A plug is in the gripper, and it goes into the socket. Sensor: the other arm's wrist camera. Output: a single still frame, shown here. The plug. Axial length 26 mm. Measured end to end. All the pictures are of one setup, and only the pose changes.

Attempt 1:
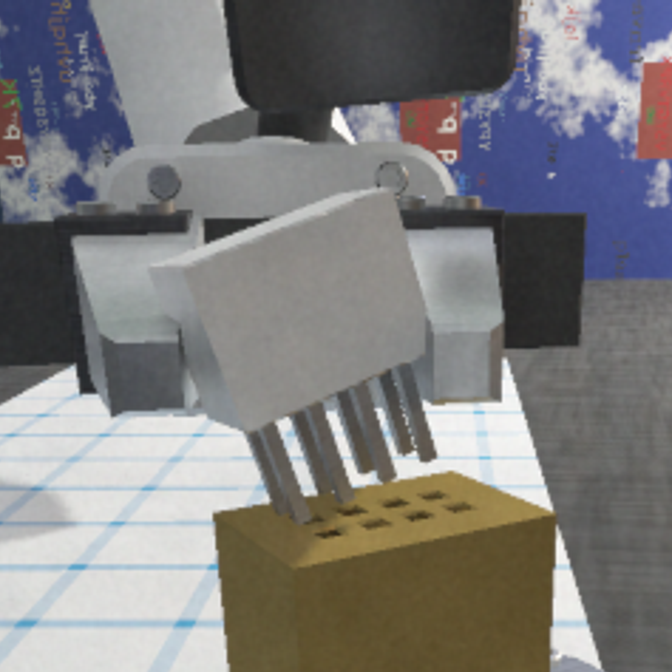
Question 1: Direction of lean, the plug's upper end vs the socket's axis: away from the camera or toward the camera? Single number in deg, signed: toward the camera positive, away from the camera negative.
+3.4
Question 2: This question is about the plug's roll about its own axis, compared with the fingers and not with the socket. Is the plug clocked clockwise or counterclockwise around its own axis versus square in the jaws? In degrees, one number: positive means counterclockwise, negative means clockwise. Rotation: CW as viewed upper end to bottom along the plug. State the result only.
+21.2
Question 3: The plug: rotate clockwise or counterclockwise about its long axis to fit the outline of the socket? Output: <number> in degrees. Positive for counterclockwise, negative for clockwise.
+2.0
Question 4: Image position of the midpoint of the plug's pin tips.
x=356, y=485

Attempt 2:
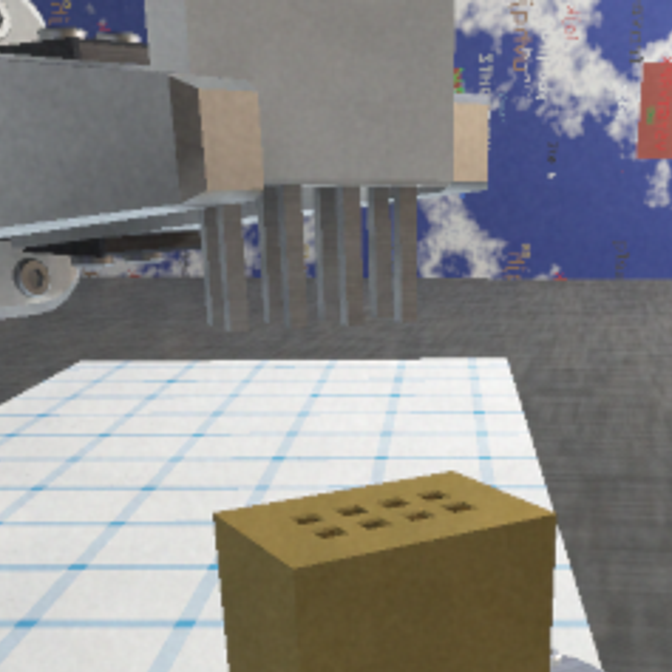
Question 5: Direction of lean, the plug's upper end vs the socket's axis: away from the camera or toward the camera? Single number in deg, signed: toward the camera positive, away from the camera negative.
-2.3
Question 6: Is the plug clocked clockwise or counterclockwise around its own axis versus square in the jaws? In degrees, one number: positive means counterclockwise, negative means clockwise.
-25.3
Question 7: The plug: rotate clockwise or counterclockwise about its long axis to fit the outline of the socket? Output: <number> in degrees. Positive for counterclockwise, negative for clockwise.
+4.3
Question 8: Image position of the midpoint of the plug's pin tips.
x=313, y=323

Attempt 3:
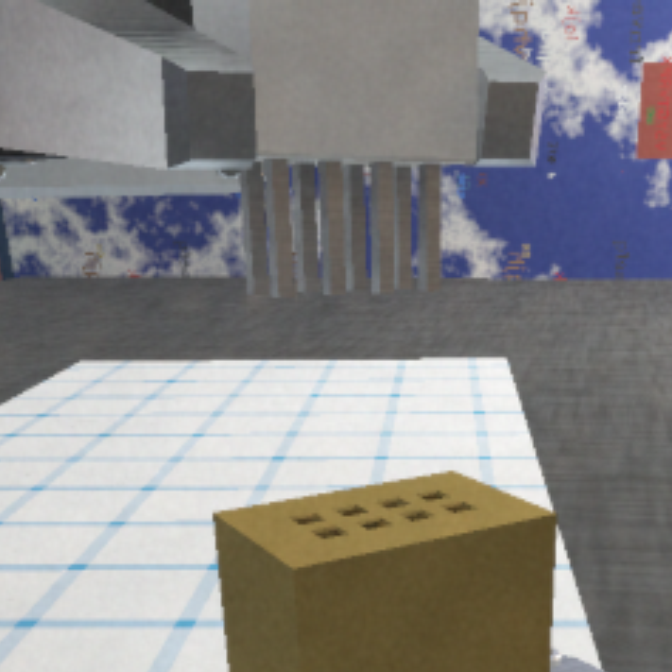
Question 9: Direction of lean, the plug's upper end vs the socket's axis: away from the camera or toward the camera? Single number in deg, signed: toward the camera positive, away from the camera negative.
-3.0
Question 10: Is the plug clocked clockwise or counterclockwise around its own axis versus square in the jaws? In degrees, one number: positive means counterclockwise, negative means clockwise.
+1.6
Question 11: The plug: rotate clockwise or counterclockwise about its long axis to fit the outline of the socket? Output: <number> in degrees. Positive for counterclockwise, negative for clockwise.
-1.5
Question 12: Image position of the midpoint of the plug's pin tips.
x=345, y=292

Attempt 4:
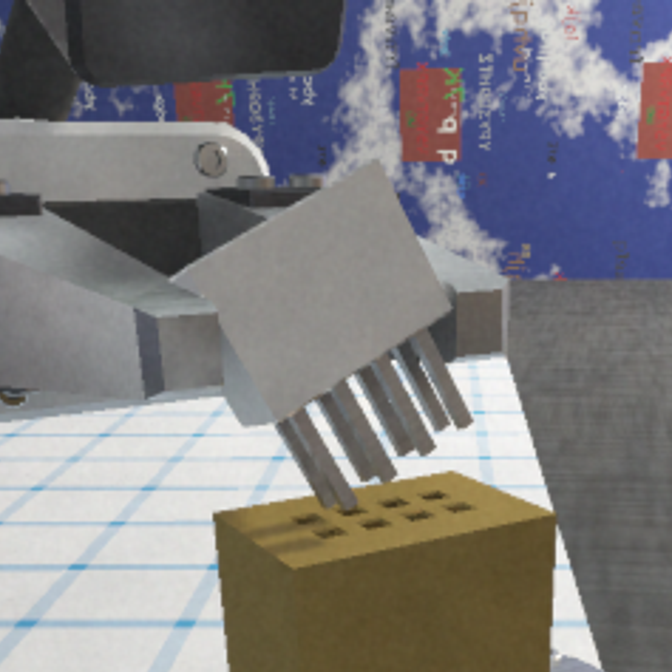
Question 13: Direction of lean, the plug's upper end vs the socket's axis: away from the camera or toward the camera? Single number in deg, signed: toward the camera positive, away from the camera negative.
-1.3
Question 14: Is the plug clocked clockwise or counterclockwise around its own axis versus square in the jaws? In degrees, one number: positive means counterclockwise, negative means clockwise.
-4.2
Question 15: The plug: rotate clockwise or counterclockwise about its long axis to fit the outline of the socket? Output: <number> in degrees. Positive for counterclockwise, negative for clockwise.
+1.1
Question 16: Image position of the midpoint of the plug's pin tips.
x=398, y=465

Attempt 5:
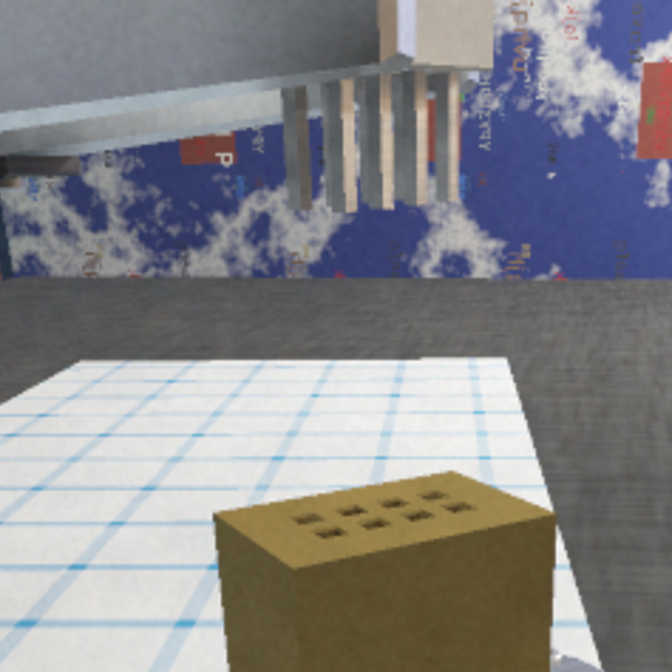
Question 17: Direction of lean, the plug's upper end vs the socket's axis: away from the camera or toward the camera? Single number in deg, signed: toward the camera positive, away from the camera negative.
+1.6
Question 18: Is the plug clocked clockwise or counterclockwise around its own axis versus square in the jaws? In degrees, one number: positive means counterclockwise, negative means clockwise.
-23.6
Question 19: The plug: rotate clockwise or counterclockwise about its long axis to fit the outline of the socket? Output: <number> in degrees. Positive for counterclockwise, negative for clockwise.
-22.5
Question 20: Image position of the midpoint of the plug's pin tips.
x=376, y=205

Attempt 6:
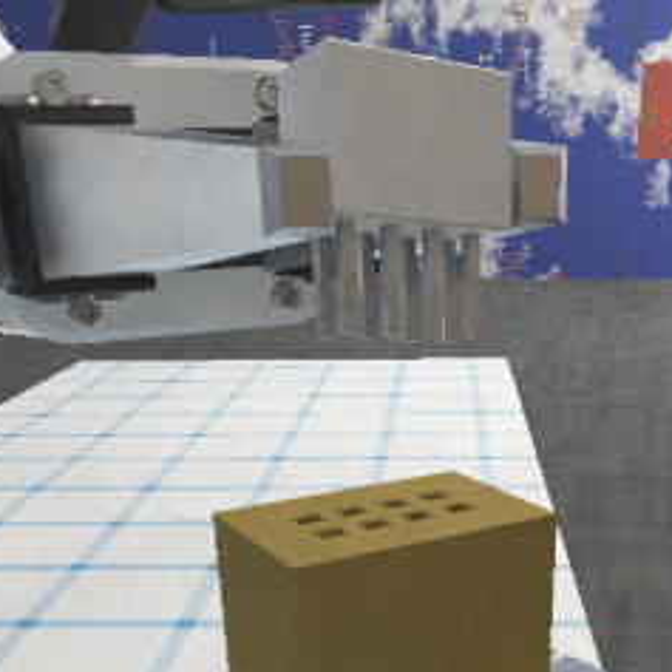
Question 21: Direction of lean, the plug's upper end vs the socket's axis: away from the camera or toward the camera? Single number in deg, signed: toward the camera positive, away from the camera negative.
-13.3
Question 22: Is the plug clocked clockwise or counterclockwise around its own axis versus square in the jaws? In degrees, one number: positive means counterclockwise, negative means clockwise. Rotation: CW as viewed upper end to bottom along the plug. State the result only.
+0.7
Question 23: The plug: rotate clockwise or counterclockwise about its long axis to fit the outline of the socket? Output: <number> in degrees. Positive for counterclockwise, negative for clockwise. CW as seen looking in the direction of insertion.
-0.1
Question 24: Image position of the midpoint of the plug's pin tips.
x=399, y=338

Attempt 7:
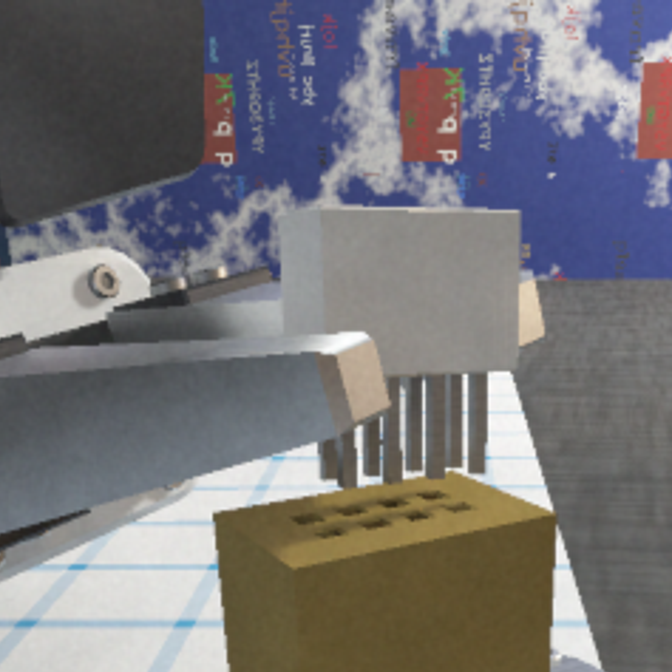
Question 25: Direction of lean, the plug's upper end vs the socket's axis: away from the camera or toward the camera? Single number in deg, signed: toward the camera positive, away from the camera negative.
-5.8
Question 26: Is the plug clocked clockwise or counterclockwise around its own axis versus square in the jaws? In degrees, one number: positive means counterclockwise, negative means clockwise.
-25.4
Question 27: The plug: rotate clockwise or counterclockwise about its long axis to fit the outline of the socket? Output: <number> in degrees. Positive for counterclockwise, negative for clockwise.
+3.8
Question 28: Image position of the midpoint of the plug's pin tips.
x=403, y=476

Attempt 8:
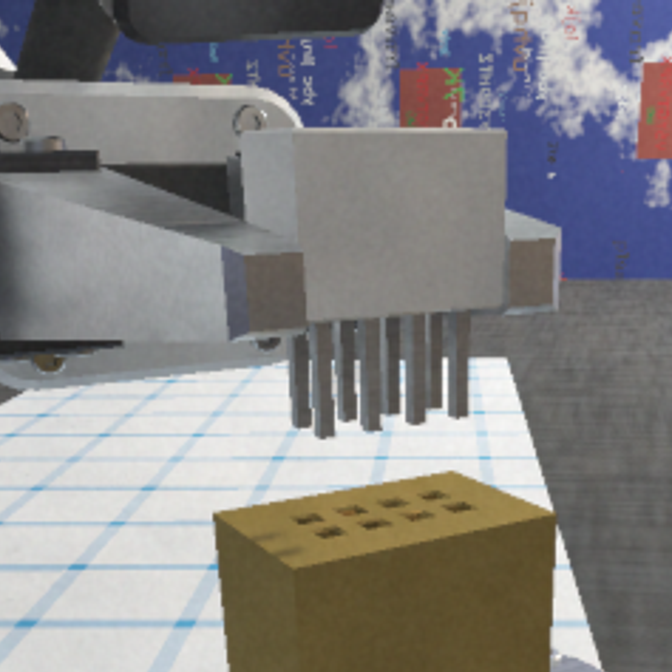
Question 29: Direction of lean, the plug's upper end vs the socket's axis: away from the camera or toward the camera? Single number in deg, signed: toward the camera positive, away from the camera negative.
0.0
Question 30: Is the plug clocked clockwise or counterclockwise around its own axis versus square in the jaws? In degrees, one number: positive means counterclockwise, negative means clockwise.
0.0
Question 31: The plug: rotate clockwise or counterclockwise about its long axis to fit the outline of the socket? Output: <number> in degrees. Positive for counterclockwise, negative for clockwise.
0.0
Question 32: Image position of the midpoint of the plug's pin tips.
x=381, y=421
